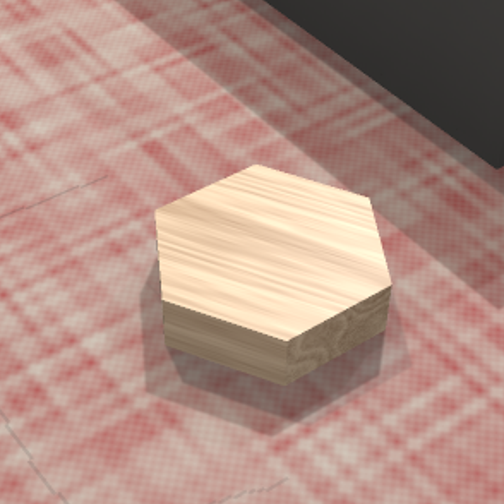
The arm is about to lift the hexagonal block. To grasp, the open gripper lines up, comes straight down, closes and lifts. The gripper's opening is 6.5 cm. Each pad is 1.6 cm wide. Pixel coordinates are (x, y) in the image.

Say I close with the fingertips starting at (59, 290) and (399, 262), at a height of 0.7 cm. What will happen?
It's held firmly, and lifts cleanly.
